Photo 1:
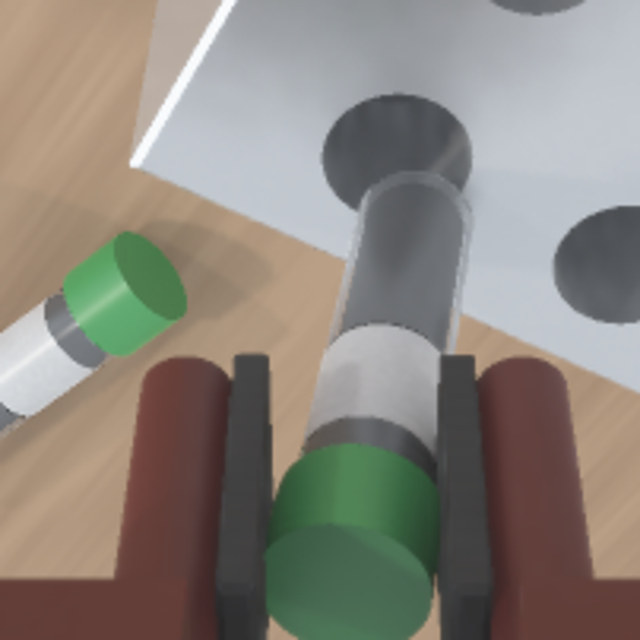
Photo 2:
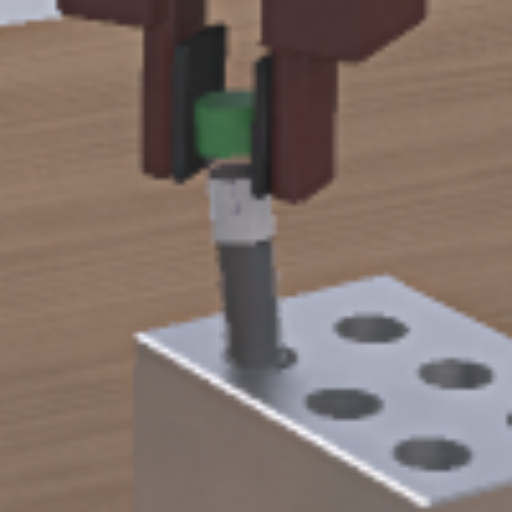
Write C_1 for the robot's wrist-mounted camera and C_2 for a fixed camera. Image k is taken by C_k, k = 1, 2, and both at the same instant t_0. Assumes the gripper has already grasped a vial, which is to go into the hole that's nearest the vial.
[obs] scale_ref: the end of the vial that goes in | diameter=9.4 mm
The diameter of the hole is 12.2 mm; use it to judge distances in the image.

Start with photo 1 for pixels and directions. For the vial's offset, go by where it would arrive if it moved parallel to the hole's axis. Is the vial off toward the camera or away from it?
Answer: away
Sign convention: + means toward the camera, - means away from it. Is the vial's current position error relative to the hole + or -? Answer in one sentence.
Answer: The error is -.
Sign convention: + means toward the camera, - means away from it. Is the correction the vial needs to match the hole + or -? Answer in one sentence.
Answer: The correction is +.
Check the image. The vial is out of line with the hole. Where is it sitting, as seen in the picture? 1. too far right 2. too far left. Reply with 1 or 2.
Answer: 1
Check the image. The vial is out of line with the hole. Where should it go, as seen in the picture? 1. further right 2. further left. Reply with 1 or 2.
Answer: 2
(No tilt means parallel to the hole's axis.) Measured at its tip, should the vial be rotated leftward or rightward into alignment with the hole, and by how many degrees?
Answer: Leftward, 8°
